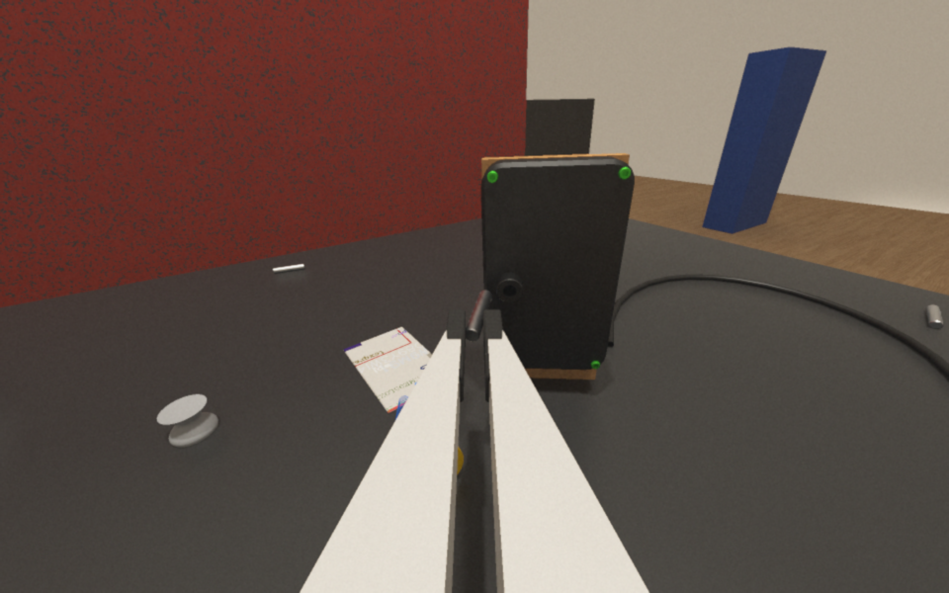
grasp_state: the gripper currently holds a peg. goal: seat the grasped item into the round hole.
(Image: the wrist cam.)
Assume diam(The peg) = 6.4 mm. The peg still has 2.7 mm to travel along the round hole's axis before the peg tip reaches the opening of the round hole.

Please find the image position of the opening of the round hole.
x=509, y=291
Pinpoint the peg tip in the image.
x=486, y=295
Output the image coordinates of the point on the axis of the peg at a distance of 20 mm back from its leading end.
x=477, y=318
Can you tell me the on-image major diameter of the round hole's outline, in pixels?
14
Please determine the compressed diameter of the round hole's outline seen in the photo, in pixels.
12
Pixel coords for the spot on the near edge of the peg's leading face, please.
x=486, y=290
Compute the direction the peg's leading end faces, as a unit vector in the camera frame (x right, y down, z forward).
[0.21, -0.50, 0.84]
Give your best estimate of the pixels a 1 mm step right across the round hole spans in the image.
2.1
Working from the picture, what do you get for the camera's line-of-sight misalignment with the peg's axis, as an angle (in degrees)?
32
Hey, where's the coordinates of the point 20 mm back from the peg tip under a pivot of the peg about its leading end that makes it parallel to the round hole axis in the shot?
x=483, y=316
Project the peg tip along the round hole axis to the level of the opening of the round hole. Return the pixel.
x=486, y=293
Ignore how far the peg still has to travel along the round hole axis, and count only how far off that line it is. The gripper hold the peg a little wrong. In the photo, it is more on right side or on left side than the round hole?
Left side
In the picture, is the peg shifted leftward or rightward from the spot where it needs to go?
It's shifted leftward.
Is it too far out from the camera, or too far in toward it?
Too far out from the camera, 1.8 mm.
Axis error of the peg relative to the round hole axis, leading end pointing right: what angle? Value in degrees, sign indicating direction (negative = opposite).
7
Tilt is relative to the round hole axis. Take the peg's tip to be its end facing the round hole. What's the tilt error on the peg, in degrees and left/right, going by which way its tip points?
7° right
